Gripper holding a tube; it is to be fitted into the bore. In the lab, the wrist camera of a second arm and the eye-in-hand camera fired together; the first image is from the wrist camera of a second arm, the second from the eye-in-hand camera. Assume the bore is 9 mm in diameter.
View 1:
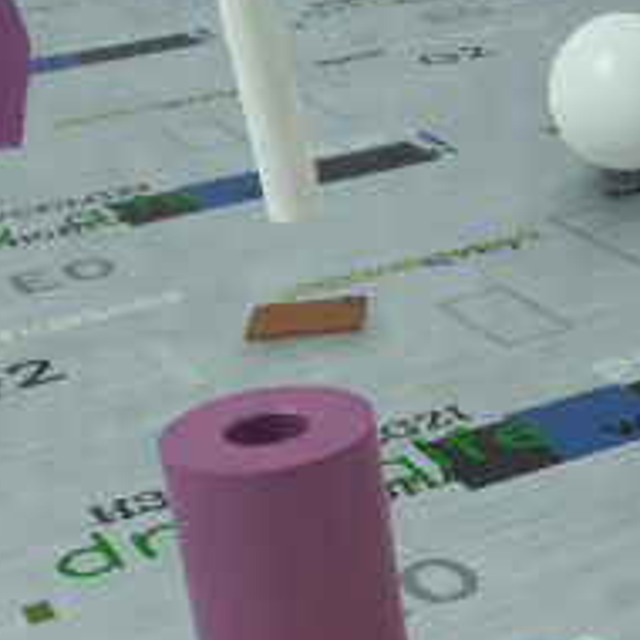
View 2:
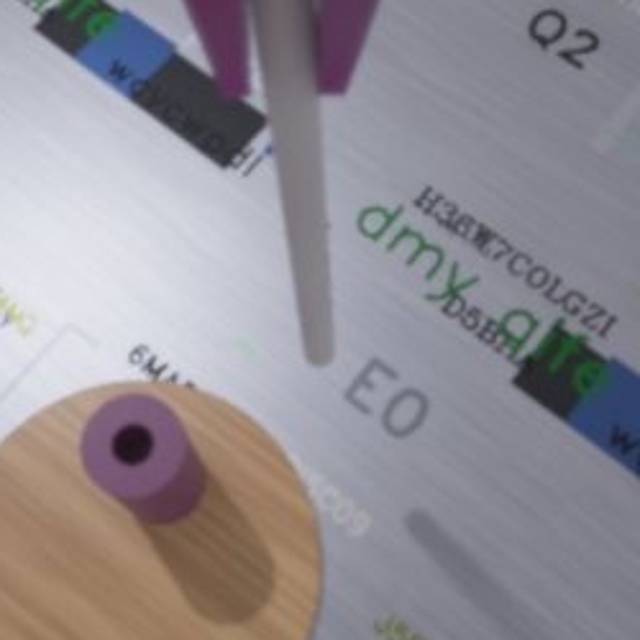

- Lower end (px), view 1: (296, 212)
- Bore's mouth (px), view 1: (267, 427)
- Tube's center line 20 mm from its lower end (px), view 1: (260, 53)
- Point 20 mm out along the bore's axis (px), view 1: (236, 246)
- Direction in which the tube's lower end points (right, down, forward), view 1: [0.13, 0.87, 0.47]
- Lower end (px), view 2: (319, 352)
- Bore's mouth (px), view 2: (132, 444)
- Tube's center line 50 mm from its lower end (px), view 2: (309, 255)
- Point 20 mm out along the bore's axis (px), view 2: (116, 425)
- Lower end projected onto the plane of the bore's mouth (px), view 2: (318, 364)
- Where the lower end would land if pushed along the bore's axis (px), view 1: (308, 288)
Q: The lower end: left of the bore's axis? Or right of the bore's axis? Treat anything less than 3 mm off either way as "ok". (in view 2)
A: Right
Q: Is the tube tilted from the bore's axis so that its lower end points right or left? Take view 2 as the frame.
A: Right
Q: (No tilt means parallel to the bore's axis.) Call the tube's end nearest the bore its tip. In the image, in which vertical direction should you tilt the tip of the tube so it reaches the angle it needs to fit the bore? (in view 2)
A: Up
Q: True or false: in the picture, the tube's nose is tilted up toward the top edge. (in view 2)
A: False
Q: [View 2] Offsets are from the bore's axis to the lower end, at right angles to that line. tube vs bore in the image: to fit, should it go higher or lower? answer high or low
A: low
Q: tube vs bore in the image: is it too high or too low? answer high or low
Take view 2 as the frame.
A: high
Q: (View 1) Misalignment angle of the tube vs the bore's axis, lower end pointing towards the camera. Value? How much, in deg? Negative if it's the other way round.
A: -1
